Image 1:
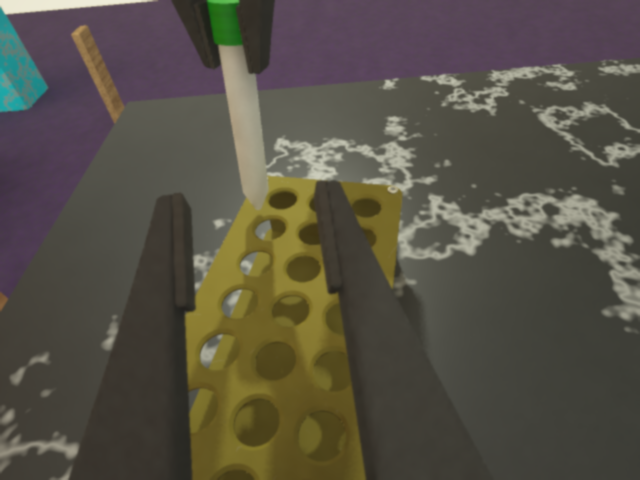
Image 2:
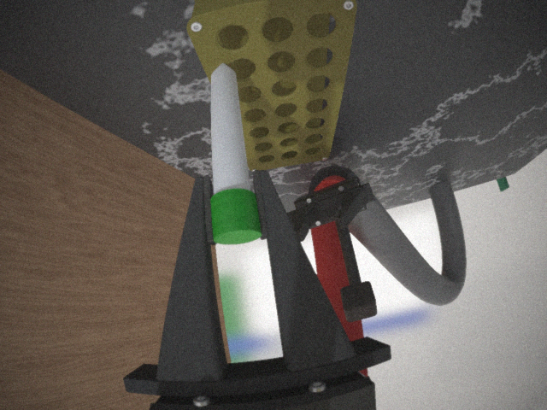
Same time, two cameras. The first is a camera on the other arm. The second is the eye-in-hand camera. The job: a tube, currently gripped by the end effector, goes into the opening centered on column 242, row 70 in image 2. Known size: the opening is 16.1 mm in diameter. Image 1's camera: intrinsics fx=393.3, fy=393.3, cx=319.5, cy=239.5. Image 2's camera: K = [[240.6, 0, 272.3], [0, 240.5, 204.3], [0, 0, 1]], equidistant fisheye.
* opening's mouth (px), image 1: (270, 227)
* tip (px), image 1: (258, 208)
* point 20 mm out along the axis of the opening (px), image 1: (263, 197)
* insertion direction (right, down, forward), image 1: [0.07, 0.69, 0.72]
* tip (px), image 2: (223, 65)
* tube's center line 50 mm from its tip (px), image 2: (226, 130)
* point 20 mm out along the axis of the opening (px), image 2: (244, 93)
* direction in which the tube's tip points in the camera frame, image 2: [-0.16, -0.90, 0.39]
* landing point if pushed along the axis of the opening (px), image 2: (223, 61)
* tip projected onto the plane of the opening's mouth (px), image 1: (259, 213)
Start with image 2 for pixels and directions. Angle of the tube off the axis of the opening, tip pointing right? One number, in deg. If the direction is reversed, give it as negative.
-1
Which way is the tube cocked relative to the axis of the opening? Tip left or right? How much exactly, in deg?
left, 1°
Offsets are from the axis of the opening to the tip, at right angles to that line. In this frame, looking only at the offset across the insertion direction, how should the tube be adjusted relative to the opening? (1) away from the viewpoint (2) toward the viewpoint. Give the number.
1
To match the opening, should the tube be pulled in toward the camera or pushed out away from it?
Pushed out
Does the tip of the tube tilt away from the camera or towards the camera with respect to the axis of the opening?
away
